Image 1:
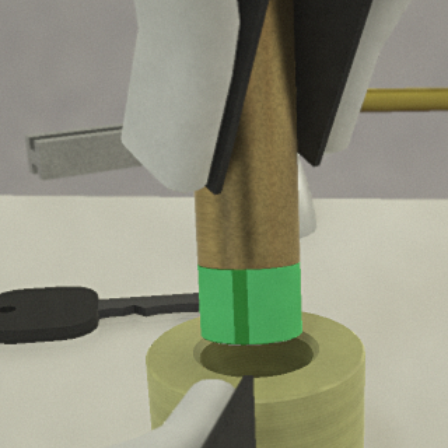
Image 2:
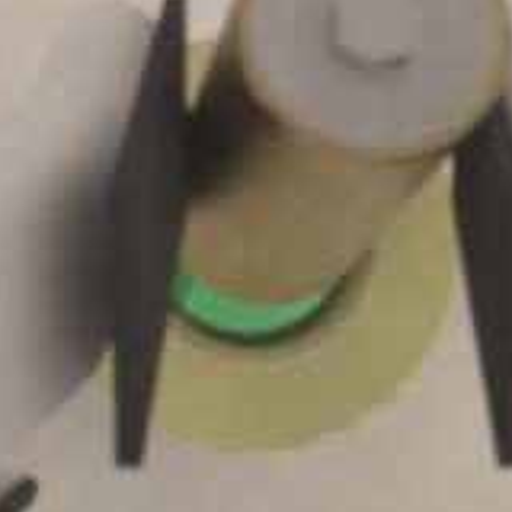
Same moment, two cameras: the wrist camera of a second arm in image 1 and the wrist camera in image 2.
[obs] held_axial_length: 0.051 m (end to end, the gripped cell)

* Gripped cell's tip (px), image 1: (252, 335)
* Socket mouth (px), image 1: (256, 349)
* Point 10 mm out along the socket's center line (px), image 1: (254, 284)
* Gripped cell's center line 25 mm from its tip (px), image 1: (245, 157)
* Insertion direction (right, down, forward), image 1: [-0.03, 0.91, 0.41]
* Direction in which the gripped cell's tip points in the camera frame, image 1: [0.01, 0.98, 0.21]
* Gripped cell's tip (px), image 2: (246, 235)
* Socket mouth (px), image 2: (254, 238)
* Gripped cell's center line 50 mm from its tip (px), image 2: (375, 24)
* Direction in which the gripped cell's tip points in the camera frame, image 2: [-0.16, 0.37, 0.92]
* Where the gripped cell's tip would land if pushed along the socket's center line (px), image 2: (246, 236)
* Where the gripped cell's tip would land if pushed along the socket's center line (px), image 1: (252, 350)
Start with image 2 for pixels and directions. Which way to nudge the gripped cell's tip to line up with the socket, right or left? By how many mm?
Right, 1 mm
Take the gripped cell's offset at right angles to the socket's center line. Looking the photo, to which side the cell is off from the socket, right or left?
Left
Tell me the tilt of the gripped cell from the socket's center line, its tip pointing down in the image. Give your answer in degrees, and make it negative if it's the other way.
9.5
